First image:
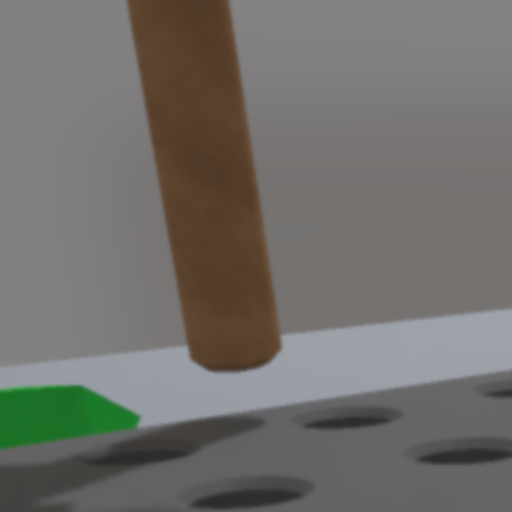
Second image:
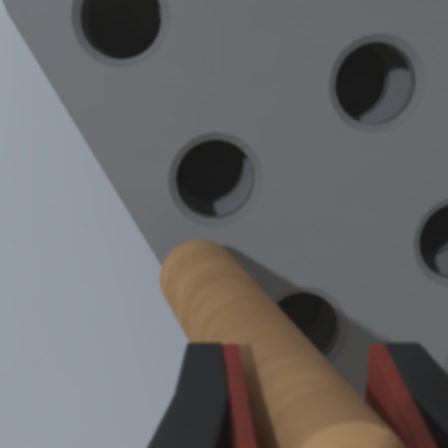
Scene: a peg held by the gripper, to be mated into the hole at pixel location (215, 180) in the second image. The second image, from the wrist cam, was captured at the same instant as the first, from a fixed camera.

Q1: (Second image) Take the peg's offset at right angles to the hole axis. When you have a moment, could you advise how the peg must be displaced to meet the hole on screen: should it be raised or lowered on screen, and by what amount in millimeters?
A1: Raised, 19 mm
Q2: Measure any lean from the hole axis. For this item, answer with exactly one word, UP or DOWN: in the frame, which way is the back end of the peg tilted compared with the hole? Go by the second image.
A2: DOWN
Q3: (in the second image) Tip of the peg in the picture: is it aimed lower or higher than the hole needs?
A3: higher
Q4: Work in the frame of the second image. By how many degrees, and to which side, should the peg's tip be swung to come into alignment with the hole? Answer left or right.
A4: 8 degrees, right
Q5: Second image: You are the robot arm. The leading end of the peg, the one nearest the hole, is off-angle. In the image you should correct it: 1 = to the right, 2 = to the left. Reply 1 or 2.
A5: 1
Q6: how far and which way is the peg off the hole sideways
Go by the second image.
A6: 4 mm left
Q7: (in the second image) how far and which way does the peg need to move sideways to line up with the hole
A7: 4 mm right
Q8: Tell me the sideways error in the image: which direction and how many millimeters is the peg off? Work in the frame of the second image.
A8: Left, 4 mm
